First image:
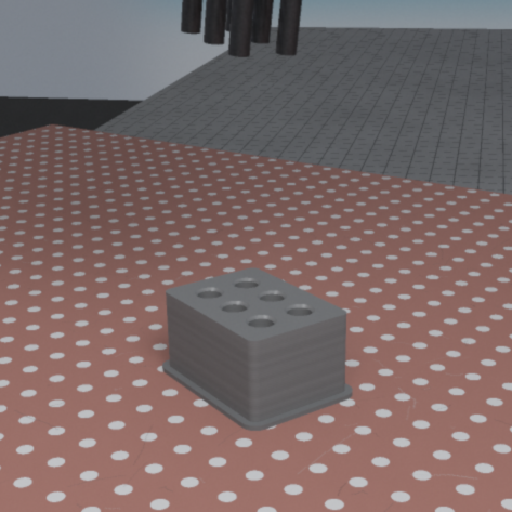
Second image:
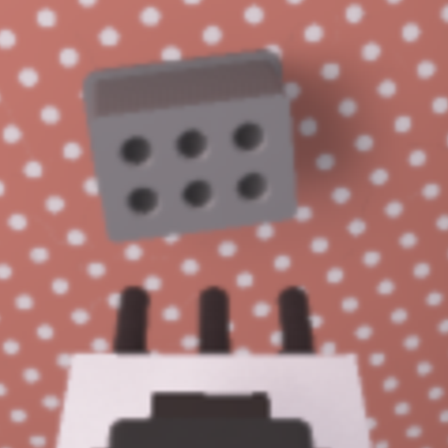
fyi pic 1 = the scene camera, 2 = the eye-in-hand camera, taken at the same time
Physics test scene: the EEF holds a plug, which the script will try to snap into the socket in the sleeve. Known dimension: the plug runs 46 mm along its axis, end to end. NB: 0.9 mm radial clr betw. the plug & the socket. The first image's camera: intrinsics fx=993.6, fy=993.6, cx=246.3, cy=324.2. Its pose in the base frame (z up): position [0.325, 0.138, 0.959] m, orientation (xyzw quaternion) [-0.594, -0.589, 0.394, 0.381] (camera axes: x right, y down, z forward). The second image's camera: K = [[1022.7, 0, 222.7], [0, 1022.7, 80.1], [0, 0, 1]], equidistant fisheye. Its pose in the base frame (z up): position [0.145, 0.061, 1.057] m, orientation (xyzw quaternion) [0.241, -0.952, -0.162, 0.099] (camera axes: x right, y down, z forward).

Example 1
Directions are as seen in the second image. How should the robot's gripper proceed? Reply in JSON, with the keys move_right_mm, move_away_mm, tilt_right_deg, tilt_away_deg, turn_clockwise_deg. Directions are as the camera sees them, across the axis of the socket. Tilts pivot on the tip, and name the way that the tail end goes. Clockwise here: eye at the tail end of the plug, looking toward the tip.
{"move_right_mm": 2.3, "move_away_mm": 5.4, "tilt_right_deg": 6, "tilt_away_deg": -3, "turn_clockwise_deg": -5}
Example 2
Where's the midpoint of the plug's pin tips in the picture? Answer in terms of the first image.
(236, 42)
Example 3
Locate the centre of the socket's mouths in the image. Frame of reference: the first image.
(253, 301)
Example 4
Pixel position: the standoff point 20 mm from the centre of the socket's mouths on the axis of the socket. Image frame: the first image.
(252, 228)
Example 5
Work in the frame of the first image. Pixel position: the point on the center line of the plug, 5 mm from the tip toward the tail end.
(238, 20)
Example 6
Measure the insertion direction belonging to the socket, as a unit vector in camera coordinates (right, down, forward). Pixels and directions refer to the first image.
[0.02, 0.92, 0.40]
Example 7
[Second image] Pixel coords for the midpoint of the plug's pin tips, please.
(213, 329)
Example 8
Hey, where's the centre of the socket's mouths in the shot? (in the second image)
(196, 170)
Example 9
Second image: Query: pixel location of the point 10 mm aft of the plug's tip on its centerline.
(213, 371)
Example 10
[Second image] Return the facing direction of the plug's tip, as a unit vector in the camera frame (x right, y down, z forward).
[-0.01, -0.41, 0.91]
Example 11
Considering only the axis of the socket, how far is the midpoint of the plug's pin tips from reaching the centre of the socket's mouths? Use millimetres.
66.5 mm
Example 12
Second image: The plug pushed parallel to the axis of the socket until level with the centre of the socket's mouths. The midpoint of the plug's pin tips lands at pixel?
(181, 150)
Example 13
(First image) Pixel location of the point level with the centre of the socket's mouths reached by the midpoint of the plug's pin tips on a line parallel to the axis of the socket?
(242, 308)
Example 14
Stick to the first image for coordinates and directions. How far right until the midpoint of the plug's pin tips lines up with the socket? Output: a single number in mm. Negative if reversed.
+2.8
